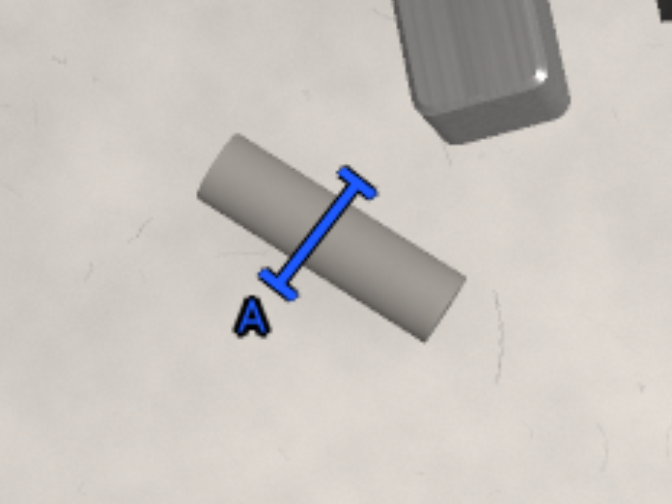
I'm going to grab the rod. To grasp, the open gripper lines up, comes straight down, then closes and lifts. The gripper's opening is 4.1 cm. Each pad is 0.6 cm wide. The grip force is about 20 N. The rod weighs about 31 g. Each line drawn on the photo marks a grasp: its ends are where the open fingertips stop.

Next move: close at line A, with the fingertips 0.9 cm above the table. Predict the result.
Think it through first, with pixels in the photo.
Open fingertips: (278, 284) and (357, 183)
Way in: clear.
The fingers overlap it by 1.4 cm from their tips.
Width at the pads: 2.3 cm
Once gripped, the pads press on it head-on.
Weight: about 31 g
Center of mass: (330, 237), 0.4 cm horizontally from the middle of where it's gripped
The pads can hold that.
Answer: It's held firmly, and lifts cleanly.
